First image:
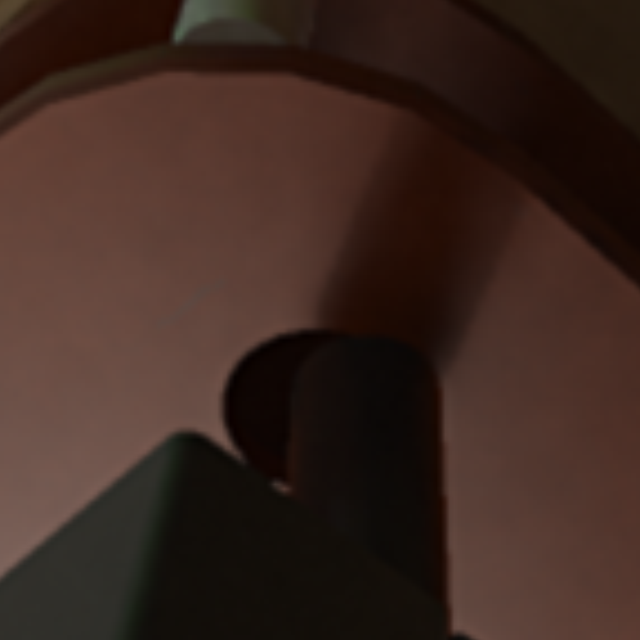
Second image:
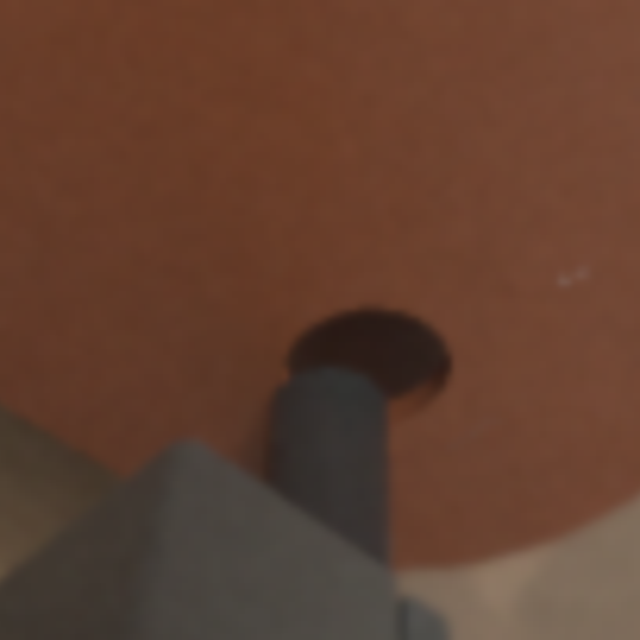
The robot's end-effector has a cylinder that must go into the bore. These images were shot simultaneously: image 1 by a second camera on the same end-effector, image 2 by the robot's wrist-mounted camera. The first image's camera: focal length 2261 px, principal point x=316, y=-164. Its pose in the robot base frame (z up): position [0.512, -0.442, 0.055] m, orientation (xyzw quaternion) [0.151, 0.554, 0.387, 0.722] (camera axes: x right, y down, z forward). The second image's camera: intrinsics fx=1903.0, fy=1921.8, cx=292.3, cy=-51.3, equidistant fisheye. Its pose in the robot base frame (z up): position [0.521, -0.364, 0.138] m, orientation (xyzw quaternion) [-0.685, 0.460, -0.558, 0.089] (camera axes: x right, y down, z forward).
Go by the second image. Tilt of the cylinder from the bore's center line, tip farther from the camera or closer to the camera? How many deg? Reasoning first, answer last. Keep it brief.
If it were straight, the cylinder would be seen about 46° from end-on
It's seen about 41° from end-on
Its rear end leans 46 - 41 = 5° closer to the camera, so its tip points farther from the camera
Answer: 5° farther
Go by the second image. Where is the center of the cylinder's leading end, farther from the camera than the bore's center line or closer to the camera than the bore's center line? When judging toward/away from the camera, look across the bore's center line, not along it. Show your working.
The second image: tip at x=327, y=406, bore at x=366, y=370
The first image: tip at x=367, y=381, bore at x=320, y=413
Let g be the gap along the axis, d the offset away from the second image's camera, and s the offset to the right in the second image
s ≈ -1.9 mm
In the second image it looks 1.4 mm out along the axis: 0.71 g + 0.71 d + 0.01 s = 1.4
In the first image it looks -1.4 mm out along the axis: 0.61 g - 0.78 d + 0.15 s = -1.4
Solving: g = 0.3 mm, d = 1.7 mm
Answer: farther
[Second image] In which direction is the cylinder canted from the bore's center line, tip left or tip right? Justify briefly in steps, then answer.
Tip at x=327, y=406
10 mm back along its center line: x=326, y=564
If it were straight, that would be at x=341, y=576
The difference has a component of 14.3 px left
At about 24.08 px/mm, that's 14.3 / 24.08 = 0.6 mm
Its rear end leans asin(0.6 / 10) = 3° that way, so its tip points right
Answer: right
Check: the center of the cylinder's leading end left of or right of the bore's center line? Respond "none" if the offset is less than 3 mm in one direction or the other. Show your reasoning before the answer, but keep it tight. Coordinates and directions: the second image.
Tip at x=327, y=406, bore at x=366, y=370
Gap along the axis ≈ 0.4 mm
Pushed straight in, it lands at x=327, y=400
Its miss has a component of 42.3 px left
Scale that way ≈ 22.06 px/mm
Offset = 42.3 / 22.06 = 1.9 mm
Answer: none
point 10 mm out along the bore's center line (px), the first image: x=295, y=598
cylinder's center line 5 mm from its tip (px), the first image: x=366, y=477
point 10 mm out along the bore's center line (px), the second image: x=384, y=539
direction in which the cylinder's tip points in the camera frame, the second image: [0.02, -0.46, 0.89]
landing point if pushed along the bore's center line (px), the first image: x=367, y=375
